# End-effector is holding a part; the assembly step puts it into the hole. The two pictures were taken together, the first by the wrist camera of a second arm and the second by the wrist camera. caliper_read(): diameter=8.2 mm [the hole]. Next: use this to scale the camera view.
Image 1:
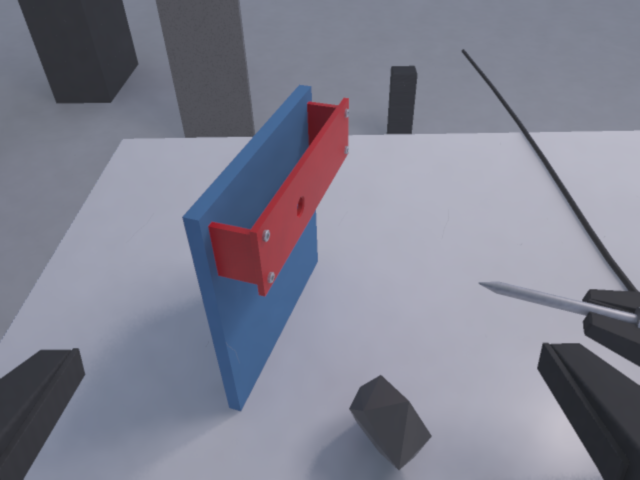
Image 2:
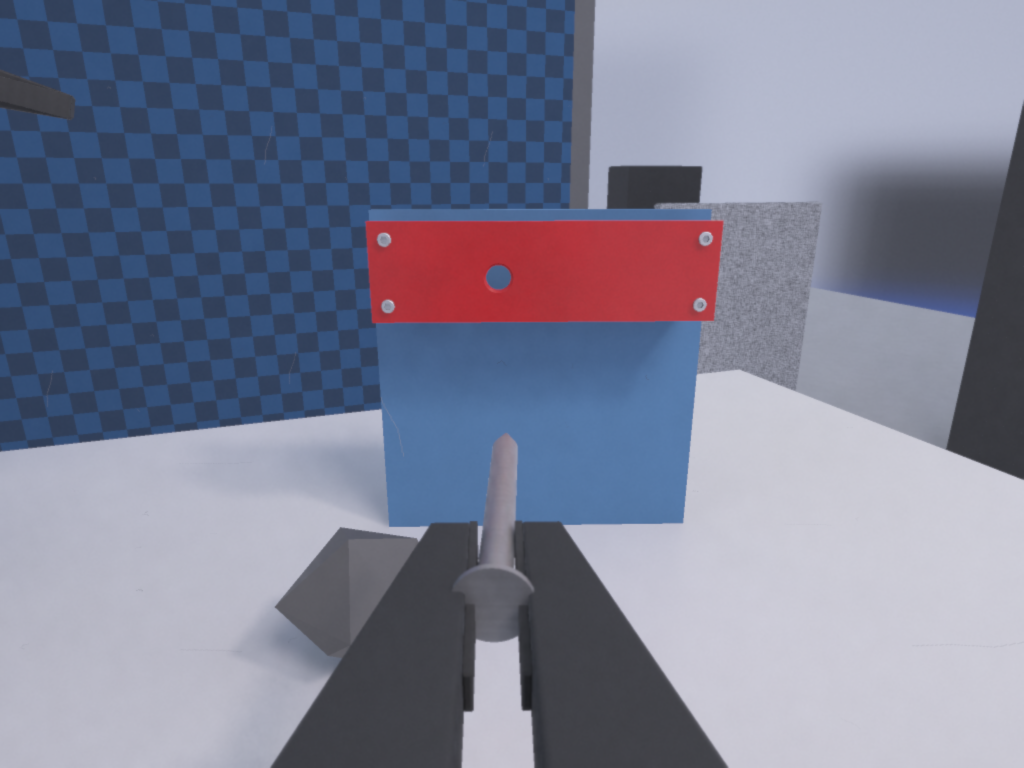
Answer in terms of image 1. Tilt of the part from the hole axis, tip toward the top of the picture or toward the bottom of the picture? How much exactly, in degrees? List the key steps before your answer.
Tip at (478, 282)
50 mm back along its center line: (607, 314)
If it were straight, that would be at (607, 309)
The difference has a component of 4.6 px toward the bottom of the picture
At about 2.53 px/mm, that's 4.6 / 2.53 = 1.8 mm
Its rear end leans asin(1.8 / 50) = 2° that way, so its tip points toward the top of the picture
=> 2° up

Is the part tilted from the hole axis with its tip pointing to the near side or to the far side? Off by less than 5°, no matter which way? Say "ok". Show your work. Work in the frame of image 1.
Tip at (478, 282)
50 mm back along its center line: (607, 314)
If it were straight, that would be at (607, 309)
The difference has a component of 1.2 px to the near side
At about 0.72 px/mm, that's 1.2 / 0.72 = 1.7 mm
Its rear end leans asin(1.7 / 50) = 2° that way, so its tip points to the far side
=> ok

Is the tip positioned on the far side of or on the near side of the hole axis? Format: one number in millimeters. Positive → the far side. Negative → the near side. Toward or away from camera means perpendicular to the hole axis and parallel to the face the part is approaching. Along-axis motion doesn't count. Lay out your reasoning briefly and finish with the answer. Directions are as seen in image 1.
Tip at (478, 282), hole at (300, 206)
Gap along the axis ≈ 78.4 mm
Pushed straight in, it lands at (304, 246)
Its miss has a component of 10.9 px to the far side
Scale that way ≈ 0.68 px/mm
Offset = 10.9 / 0.68 = 16.0 mm
=> +16.0
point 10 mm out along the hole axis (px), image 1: (322, 210)
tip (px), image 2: (506, 434)
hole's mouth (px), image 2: (498, 278)
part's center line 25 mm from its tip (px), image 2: (502, 485)
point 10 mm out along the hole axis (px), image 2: (498, 282)
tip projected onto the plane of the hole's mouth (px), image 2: (501, 348)

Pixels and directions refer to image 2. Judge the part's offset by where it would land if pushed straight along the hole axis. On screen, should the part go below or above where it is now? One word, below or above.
above

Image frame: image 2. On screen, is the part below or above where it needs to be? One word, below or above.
below
